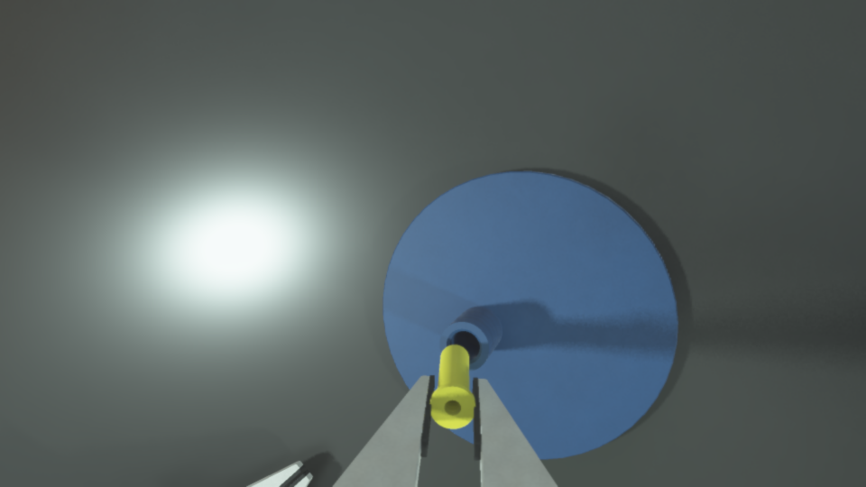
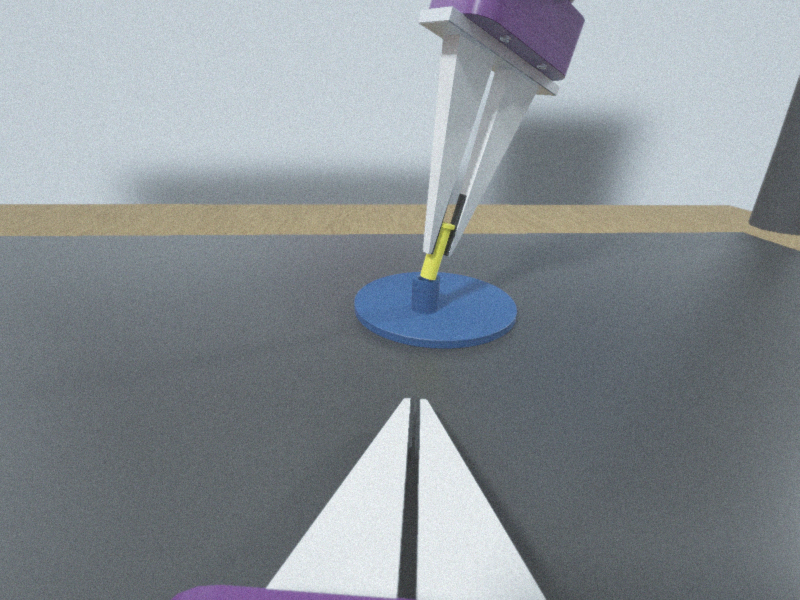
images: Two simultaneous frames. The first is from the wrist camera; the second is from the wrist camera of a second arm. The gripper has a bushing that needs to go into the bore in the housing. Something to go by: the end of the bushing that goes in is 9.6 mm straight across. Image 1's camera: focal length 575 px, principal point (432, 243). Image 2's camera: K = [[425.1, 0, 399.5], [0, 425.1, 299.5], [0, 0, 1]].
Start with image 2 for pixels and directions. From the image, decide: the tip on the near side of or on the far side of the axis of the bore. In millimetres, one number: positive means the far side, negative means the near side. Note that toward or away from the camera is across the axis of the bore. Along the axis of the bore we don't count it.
-4.4

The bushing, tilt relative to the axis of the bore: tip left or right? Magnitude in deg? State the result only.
Left, 14°

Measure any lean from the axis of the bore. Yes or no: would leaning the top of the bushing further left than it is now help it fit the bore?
yes

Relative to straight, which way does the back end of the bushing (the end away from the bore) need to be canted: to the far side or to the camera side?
Camera side

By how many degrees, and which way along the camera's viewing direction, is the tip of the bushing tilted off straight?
9° toward the camera
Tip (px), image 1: (454, 358)
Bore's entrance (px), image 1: (463, 346)
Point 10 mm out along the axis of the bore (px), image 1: (455, 356)
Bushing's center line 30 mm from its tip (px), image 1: (452, 401)
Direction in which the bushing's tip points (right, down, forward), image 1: [0.05, -0.22, 0.97]
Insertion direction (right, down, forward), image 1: [0.32, -0.14, 0.94]
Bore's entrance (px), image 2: (426, 277)
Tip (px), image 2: (427, 277)
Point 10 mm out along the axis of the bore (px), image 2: (427, 262)
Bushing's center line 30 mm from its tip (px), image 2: (442, 229)
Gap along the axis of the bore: 1.9 mm
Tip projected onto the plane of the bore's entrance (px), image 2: (427, 280)
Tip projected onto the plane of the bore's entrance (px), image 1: (456, 356)
